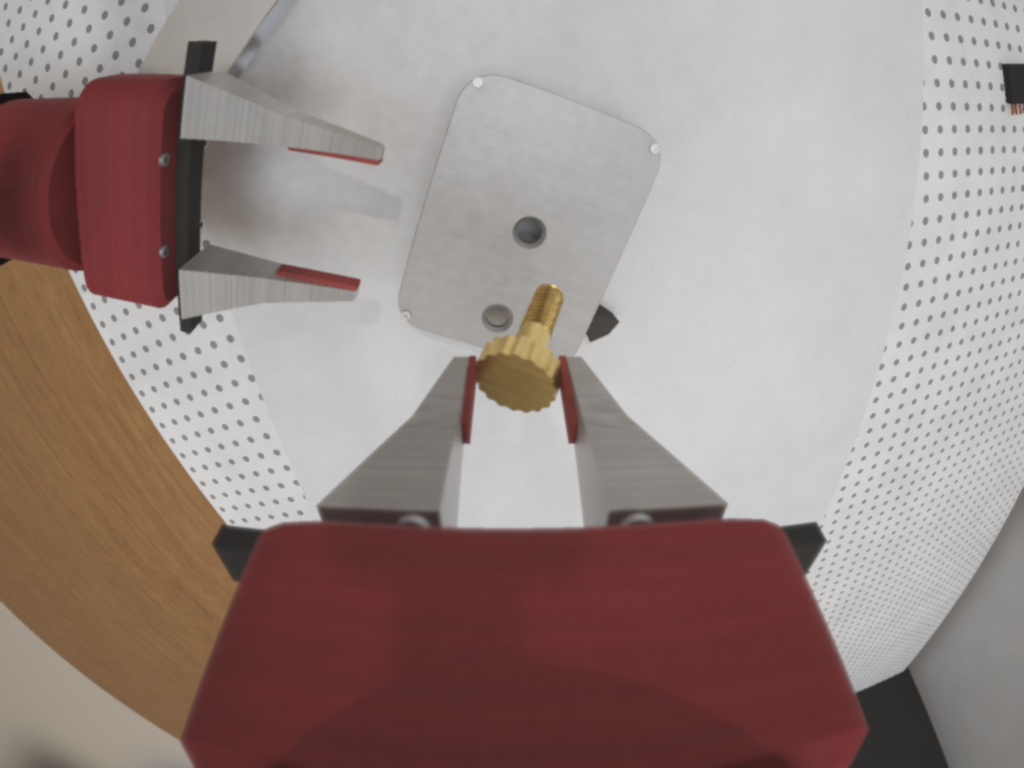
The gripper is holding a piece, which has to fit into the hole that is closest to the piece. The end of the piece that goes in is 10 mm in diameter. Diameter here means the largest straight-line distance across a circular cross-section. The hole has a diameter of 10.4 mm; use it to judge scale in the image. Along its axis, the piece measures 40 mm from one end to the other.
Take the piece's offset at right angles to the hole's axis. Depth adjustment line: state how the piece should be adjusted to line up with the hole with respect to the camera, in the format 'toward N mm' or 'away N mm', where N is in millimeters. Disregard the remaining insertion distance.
toward 10 mm
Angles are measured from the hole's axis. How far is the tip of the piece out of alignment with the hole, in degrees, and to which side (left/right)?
20 degrees, right
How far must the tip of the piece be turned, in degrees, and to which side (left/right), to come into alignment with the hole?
20 degrees, left
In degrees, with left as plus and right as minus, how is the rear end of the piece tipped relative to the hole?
+20°
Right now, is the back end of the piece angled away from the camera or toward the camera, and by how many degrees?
Away from the camera, 14 degrees
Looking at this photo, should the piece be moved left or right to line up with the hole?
It should be moved left.
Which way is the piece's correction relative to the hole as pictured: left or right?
Left
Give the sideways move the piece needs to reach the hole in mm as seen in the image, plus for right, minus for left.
-3 mm
